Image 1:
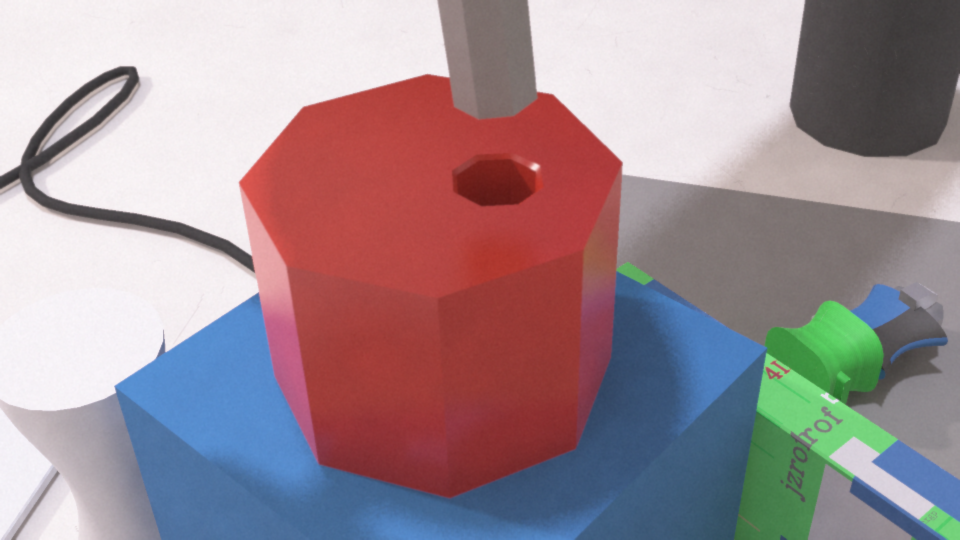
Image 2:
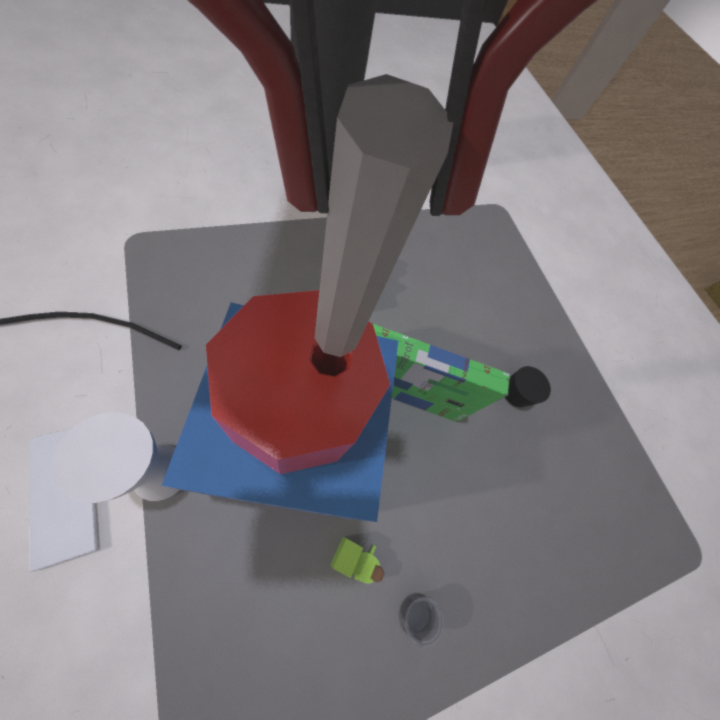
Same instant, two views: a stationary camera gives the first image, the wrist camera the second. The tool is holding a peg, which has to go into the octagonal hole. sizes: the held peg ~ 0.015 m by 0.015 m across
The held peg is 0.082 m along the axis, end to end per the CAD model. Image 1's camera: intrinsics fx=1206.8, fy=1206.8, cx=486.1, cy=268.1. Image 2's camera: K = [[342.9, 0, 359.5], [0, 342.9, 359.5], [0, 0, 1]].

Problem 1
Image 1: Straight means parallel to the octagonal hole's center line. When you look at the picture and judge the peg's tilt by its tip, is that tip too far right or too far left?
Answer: The tip is too far right.

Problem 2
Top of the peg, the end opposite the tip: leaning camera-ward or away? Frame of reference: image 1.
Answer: Camera-ward

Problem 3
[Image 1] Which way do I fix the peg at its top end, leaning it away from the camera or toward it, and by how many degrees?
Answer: Away from the camera, 5°

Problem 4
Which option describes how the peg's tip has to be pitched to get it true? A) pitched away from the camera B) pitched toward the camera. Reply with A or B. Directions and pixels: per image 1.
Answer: B
